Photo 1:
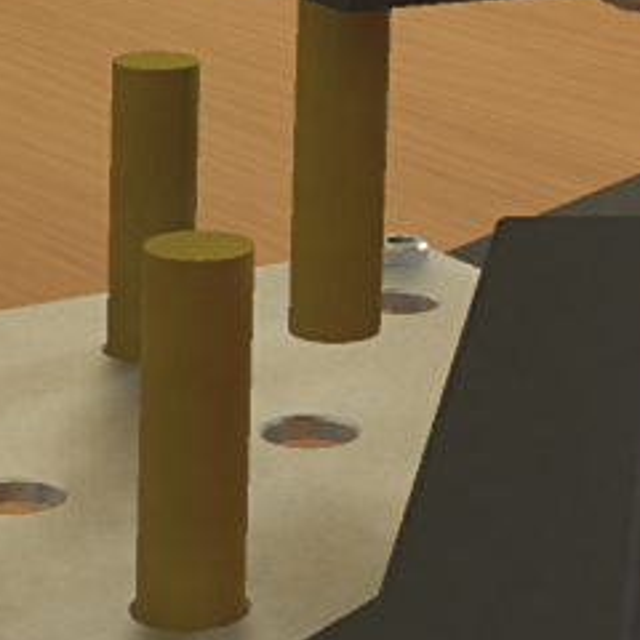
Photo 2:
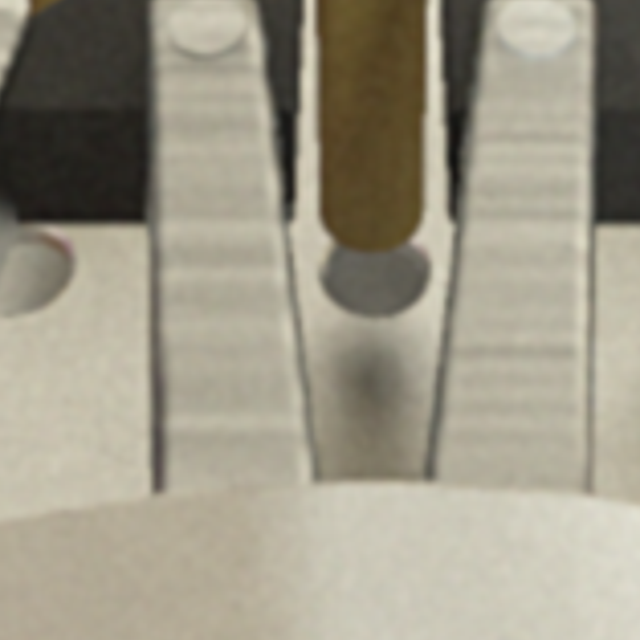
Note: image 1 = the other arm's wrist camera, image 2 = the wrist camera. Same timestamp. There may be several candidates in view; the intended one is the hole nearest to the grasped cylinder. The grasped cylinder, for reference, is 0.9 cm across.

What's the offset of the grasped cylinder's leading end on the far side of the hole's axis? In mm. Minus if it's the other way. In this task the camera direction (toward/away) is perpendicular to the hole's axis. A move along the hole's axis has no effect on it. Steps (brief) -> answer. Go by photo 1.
Photo 1: tip at (334, 329), hole at (309, 431)
Photo 2: tip at (371, 209), hole at (375, 269)
Let g be the gap along the axis, d the offset away from photo 1's camera, and s the offset to the right in photo 1
s ≈ 2.1 mm
In photo 1 it looks 9.8 mm out along the axis: 0.94 g + 0.33 d = 9.8
In photo 2 it looks -0.3 mm across the axis (right is positive): 0.84 d - 0.55 s = -0.3
Solving: g = 10.1 mm, d = 1.0 mm
Answer: 1.0

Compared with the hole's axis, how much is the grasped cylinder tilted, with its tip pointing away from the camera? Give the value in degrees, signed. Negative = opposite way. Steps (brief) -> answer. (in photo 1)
Tip at (334, 329)
30 mm back along its center line: (343, 31)
If it were straight, that would be at (343, 31)
The difference has a component of 0.0 px away from the camera
At about 2.12 px/mm, that's 0.0 / 2.12 = 0.0 mm
Its top leans asin(0.0 / 30) = 0° that way
Answer: 0
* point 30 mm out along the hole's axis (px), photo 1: (318, 134)
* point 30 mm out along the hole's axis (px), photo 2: (375, 10)
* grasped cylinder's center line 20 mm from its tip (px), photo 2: (371, 30)
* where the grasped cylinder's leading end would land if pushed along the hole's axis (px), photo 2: (371, 291)
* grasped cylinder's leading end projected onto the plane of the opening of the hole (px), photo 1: (331, 427)

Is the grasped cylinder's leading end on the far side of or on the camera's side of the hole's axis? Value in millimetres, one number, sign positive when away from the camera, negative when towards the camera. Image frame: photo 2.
-2.3
